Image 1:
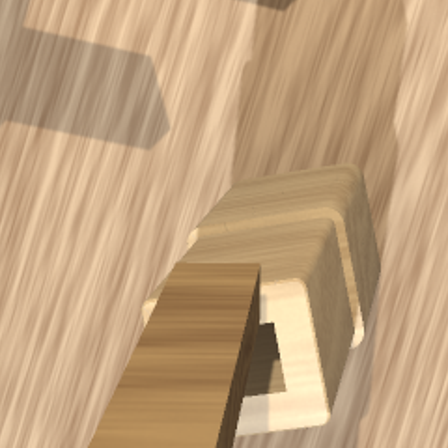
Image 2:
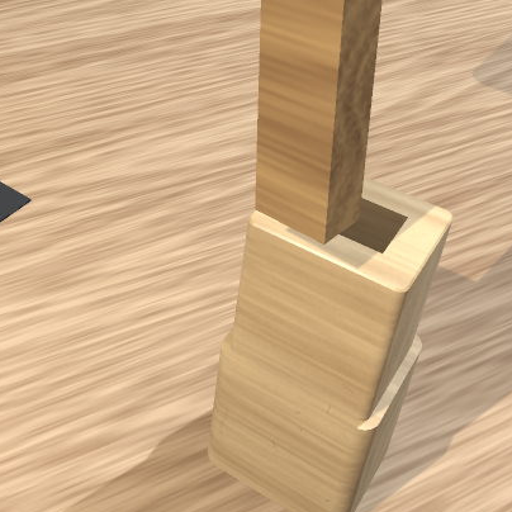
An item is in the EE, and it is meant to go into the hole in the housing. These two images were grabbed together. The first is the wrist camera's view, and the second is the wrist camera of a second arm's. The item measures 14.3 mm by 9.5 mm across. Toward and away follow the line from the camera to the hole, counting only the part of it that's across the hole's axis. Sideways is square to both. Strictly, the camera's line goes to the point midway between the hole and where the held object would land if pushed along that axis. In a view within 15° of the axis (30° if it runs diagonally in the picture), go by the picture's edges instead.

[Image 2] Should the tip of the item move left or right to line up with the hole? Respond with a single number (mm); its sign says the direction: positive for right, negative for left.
7.7
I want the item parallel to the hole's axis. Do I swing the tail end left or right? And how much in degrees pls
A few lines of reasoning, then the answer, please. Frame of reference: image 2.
Leading end at [306, 215]
30 mm back along its center line: [317, 50]
If it were straight, that would be at [336, 60]
The difference has a component of 21.1 px left
At about 6.86 px/mm, that's 21.1 / 6.86 = 3.1 mm
Its tail end leans asin(3.1 / 30) = 6° that way, so its leading end points right
=> 6° right
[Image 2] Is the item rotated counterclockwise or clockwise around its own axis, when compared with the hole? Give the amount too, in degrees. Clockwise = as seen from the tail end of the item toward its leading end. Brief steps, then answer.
Across its leading end, its midline runs from [273, 199] to [342, 233]
Matched to the hole, that would run from [268, 203] to [346, 229]
So it's rolled about 11° clockwise
=> 11° clockwise
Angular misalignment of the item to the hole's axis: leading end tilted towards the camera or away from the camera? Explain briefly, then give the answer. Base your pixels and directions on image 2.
If it were straight, the item would be seen about 51° from end-on
It's seen about 55° from end-on
Its tail end leans 55 - 51 = 4° away from the camera, so its leading end points towards the camera
=> towards
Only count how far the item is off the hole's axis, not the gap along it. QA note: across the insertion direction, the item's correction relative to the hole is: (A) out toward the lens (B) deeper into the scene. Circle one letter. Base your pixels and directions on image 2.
B
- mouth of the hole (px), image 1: [233, 363]
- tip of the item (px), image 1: [217, 290]
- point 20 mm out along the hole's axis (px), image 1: [202, 420]
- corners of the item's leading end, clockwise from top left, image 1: [175, 261], [260, 262], [260, 319], [175, 318]
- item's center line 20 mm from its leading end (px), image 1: [199, 345]
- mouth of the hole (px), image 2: [352, 216]
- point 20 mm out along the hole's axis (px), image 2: [372, 127]
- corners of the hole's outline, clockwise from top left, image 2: [324, 182], [408, 217], [382, 253], [295, 215]
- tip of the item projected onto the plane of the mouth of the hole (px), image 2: [298, 258]
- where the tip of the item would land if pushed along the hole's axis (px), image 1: [232, 269]
